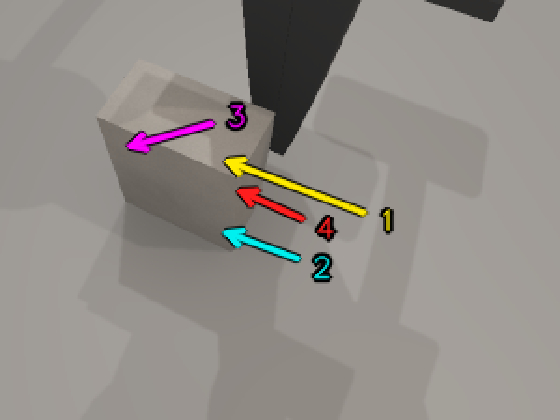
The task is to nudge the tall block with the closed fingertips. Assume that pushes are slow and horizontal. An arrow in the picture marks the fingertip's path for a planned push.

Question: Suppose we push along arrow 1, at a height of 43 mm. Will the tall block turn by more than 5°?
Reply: No
